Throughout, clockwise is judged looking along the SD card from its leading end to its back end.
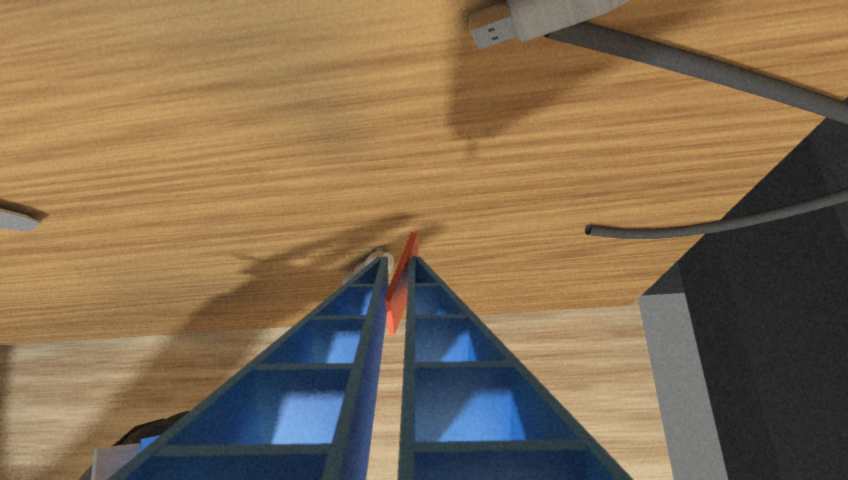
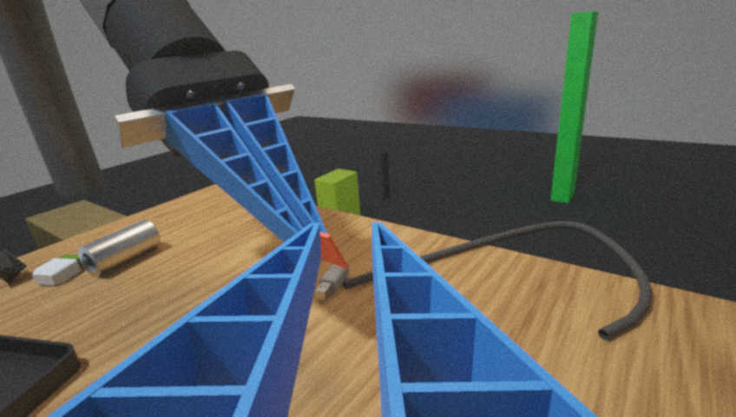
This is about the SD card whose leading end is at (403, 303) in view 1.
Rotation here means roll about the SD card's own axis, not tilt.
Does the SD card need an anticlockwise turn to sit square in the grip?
No
